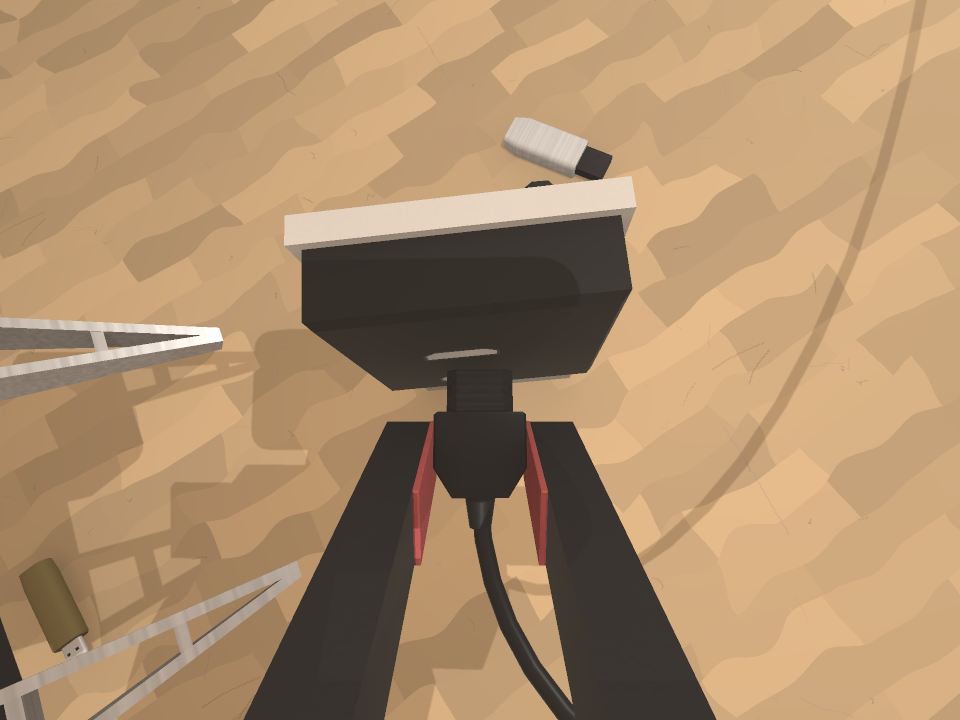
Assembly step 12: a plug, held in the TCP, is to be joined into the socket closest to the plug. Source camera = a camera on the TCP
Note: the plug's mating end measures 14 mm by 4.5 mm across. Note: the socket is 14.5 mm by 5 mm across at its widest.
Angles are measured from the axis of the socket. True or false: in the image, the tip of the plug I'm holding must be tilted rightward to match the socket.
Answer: False
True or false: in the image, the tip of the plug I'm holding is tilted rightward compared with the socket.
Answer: True
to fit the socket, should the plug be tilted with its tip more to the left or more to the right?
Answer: left
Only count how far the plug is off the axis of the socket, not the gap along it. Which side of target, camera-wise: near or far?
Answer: Far.
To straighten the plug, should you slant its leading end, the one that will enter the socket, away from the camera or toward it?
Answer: away
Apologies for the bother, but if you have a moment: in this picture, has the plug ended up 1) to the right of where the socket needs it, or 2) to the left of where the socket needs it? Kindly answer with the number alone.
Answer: 1
